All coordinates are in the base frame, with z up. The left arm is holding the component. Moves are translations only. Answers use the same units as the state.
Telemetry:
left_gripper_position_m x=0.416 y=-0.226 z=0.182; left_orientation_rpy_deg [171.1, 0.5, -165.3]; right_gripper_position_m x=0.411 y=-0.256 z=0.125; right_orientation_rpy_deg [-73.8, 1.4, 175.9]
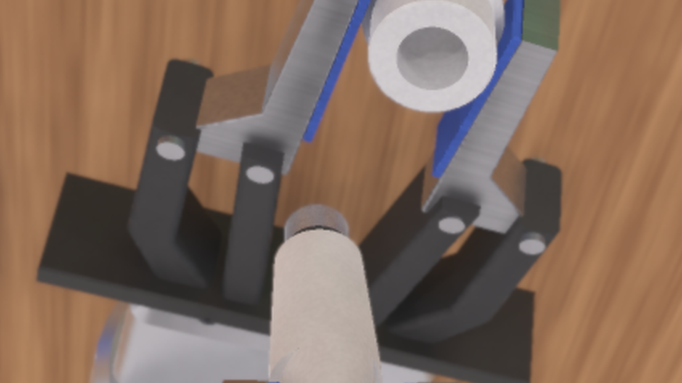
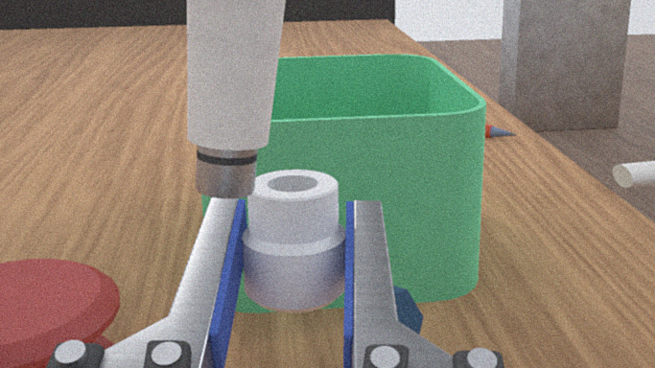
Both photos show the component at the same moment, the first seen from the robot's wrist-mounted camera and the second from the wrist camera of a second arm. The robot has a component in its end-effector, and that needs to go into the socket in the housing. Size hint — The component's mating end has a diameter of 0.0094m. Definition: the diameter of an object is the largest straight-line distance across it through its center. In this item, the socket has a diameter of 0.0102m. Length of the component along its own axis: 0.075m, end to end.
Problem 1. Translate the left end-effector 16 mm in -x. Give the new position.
x=0.400 y=-0.226 z=0.182
